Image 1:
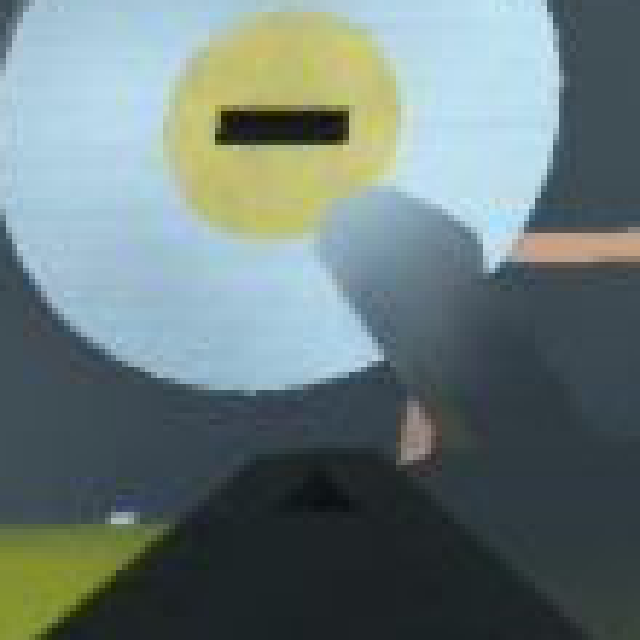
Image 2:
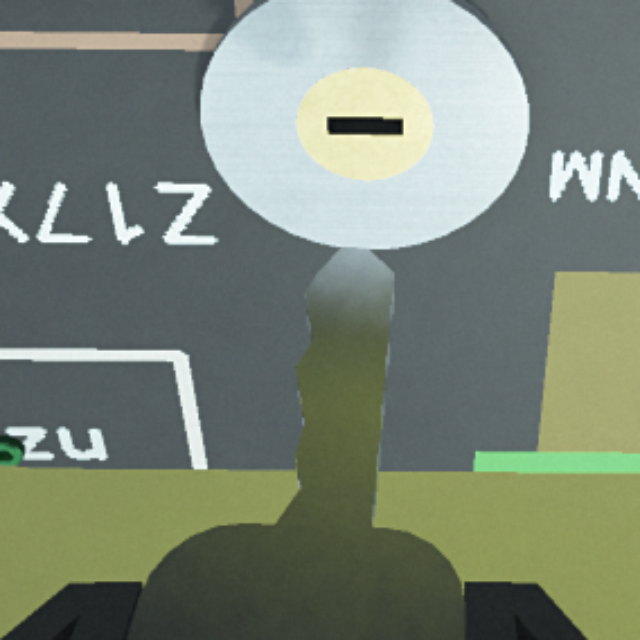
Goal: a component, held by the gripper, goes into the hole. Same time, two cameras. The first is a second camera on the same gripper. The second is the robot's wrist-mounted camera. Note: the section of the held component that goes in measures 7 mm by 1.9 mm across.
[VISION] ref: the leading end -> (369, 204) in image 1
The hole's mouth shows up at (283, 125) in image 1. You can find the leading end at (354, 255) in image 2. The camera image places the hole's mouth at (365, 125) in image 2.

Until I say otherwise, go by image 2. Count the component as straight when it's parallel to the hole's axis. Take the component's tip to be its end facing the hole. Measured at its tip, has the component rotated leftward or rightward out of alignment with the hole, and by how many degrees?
Rightward, 2°
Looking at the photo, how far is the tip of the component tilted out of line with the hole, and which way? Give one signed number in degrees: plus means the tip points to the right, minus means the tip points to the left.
2°
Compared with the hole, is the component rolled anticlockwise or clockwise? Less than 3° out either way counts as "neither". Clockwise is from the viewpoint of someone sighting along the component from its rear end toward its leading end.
neither
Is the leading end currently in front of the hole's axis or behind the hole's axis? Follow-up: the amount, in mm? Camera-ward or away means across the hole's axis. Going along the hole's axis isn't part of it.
behind, 2.1 mm
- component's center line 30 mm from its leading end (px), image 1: (603, 523)
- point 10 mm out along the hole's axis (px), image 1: (332, 198)
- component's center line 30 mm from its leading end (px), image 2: (306, 595)
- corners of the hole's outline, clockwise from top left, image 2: (326, 116), (403, 117), (403, 135), (327, 134)
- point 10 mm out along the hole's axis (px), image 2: (358, 190)
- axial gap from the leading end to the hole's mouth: 16.1 mm
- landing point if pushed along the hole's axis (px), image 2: (366, 144)
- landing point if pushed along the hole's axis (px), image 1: (286, 86)
